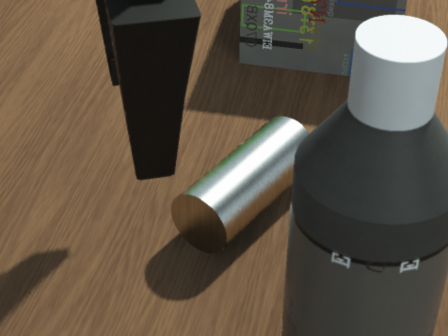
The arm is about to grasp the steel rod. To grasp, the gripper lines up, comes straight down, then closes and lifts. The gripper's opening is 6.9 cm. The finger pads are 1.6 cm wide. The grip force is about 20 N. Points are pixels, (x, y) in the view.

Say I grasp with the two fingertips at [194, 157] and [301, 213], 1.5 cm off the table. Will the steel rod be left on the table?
No
